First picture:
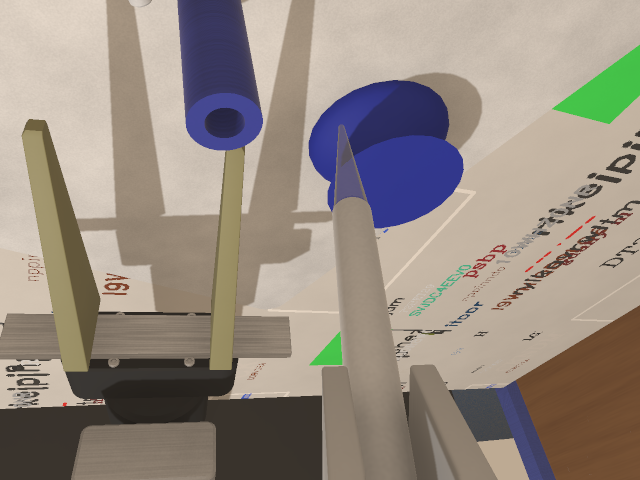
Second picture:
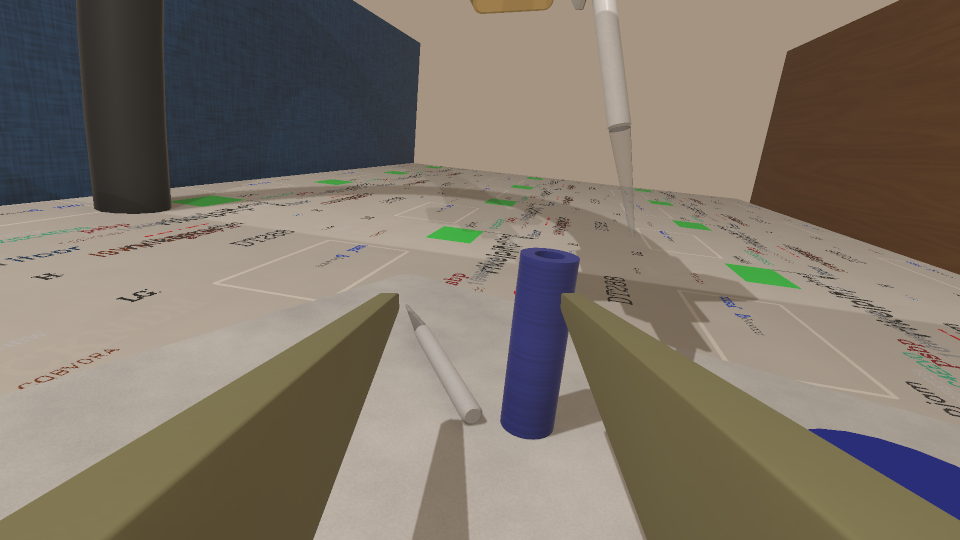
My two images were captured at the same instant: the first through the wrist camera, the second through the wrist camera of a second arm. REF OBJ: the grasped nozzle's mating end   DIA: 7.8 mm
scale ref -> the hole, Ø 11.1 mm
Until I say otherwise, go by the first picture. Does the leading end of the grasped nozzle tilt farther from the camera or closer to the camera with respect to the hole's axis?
Farther
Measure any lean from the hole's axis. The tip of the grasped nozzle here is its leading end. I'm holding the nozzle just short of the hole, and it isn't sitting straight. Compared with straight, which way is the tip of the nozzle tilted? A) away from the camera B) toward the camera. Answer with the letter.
A
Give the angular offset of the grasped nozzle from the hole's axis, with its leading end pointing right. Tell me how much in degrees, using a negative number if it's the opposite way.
7
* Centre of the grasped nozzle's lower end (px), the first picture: (341, 127)
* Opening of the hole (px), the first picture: (224, 123)
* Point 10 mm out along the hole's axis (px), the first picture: (228, 149)
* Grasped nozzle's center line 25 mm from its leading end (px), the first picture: (347, 175)
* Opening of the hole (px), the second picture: (549, 254)
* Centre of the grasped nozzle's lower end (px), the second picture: (632, 237)
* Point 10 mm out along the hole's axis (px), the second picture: (553, 227)
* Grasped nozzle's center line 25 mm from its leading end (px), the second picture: (624, 168)
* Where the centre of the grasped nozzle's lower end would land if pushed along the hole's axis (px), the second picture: (628, 257)
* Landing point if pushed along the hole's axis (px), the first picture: (335, 107)
